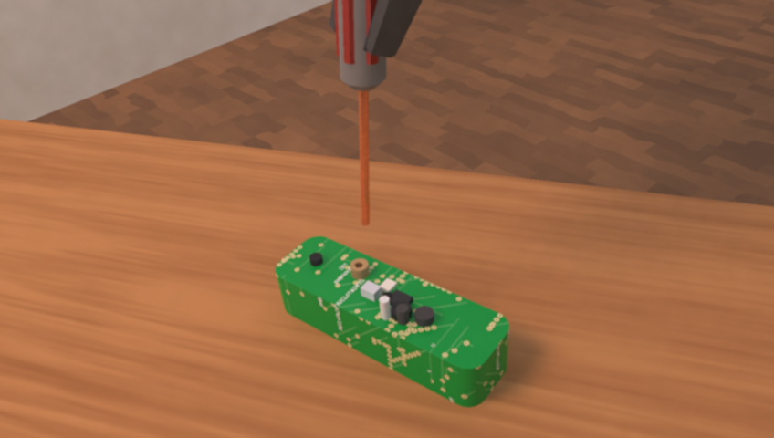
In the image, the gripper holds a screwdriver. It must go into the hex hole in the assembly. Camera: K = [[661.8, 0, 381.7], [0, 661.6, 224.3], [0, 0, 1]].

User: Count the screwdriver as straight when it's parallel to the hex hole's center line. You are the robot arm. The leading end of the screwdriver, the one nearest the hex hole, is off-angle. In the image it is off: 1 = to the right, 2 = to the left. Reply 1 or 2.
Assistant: 2
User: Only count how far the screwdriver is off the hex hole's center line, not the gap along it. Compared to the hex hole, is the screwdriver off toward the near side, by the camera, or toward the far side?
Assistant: Toward the near side, 4 mm.
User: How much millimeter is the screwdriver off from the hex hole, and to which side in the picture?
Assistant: 4 mm to the right
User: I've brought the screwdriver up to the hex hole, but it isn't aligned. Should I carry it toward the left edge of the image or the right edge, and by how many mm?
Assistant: The left edge, 4 mm
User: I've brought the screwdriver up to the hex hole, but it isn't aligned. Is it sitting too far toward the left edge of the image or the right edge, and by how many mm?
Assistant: The right edge, 4 mm
